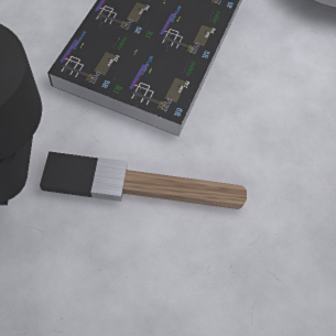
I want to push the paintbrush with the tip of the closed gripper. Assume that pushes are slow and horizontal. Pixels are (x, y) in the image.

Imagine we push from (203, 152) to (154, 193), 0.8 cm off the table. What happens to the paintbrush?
It slides, and turns clockwise by about 15° (seen from above).
